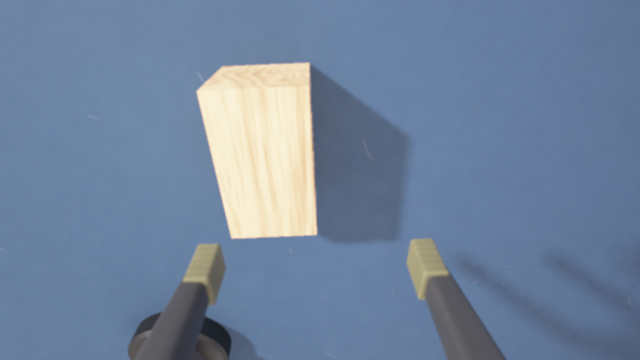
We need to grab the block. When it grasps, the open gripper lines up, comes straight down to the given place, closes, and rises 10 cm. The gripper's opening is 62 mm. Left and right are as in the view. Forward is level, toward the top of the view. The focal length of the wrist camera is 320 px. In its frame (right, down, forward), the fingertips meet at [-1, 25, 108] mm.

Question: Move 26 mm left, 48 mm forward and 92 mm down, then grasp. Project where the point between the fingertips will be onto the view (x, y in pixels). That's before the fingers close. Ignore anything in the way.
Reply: [261, 53]

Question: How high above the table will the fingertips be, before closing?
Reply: 16 mm

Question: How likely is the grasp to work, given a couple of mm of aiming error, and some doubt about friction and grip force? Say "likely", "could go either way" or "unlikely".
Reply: unlikely

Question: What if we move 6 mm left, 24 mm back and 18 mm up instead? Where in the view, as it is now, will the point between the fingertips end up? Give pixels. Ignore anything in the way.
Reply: [298, 347]

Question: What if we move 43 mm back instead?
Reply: [317, 330]

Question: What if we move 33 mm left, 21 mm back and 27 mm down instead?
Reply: [241, 245]

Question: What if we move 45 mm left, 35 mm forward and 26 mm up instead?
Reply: [98, 227]

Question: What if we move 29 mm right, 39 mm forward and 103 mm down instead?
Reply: [366, 65]

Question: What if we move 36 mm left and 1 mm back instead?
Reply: [208, 257]

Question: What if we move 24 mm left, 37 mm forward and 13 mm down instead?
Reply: [237, 136]

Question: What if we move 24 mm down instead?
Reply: [315, 210]
